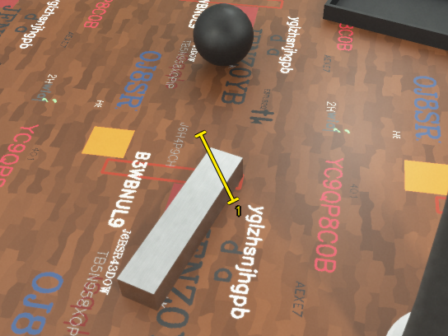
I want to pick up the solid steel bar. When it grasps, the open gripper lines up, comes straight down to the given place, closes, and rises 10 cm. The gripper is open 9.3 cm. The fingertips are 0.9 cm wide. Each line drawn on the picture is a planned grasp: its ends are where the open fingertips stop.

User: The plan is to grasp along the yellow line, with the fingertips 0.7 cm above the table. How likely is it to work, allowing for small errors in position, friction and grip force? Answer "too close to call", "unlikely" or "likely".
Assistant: unlikely
